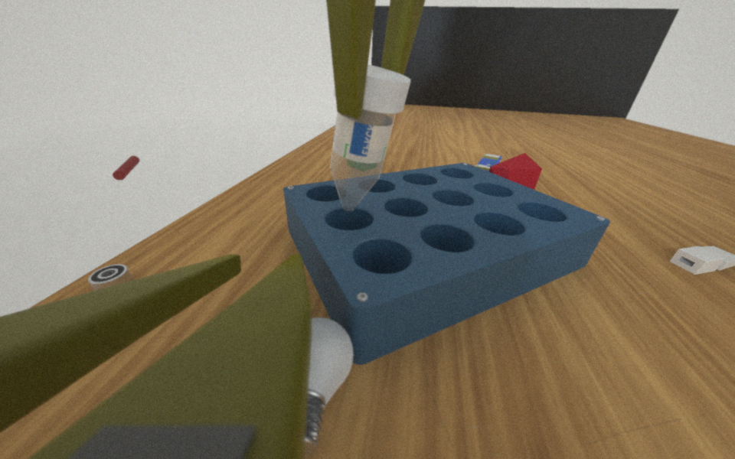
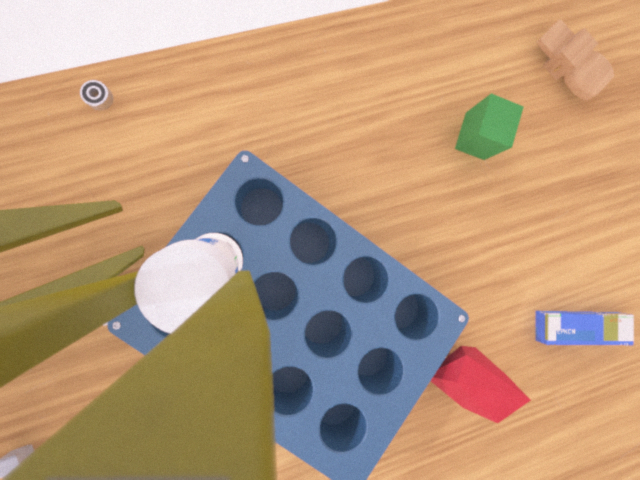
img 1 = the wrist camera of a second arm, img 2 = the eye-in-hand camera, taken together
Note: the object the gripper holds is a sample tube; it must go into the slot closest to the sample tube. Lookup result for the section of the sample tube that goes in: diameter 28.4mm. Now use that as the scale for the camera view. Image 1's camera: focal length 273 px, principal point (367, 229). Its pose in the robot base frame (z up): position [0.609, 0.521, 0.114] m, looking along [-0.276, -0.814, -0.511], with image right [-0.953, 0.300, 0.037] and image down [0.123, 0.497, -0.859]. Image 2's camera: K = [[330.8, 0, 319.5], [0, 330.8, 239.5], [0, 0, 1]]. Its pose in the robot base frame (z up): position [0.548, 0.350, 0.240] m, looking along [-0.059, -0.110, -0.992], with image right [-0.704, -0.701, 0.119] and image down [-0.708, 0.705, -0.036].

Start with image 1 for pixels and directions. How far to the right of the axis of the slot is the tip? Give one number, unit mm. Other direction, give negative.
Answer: -1

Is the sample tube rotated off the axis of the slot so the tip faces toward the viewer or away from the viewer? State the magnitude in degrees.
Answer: away, 8°

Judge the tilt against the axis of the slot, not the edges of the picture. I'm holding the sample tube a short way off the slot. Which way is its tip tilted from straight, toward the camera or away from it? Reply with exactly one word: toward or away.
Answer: away

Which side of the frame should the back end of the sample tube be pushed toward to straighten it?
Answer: Left

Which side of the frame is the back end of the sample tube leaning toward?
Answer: Right

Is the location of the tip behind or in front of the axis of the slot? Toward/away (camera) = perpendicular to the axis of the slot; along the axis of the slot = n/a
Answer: behind

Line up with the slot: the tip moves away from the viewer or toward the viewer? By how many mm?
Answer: toward, 6 mm
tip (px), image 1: (348, 207)
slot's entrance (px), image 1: (349, 217)
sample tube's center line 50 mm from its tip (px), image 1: (363, 127)
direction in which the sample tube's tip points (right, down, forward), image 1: [-0.20, 0.77, 0.60]
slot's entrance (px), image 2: (218, 256)
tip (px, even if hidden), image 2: (224, 250)
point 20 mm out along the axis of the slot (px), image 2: (211, 256)
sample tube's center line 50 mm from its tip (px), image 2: (202, 273)
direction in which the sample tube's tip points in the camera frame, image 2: [-0.08, -0.17, 0.98]
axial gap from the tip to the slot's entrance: 4 mm
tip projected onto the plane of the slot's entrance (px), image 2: (225, 250)
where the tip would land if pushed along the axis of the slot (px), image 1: (348, 213)

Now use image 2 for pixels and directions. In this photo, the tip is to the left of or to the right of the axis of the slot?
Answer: right

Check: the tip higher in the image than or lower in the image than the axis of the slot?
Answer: higher

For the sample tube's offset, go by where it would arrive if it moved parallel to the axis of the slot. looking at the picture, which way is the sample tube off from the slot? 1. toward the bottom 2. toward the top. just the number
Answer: 2
